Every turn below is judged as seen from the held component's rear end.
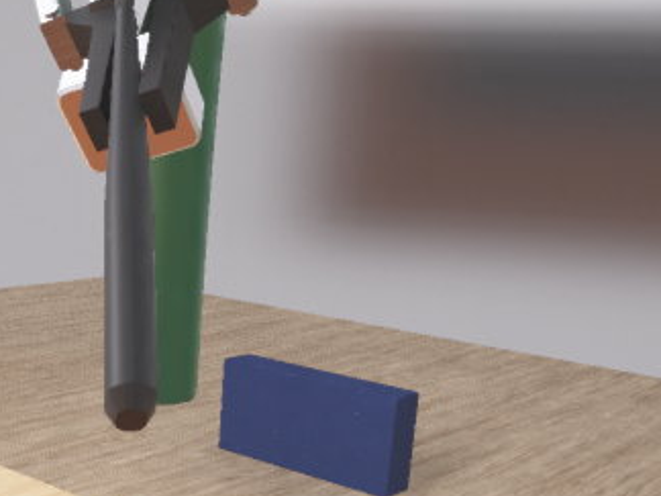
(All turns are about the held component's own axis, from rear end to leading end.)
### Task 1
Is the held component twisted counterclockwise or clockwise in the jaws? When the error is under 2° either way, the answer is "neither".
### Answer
Counterclockwise
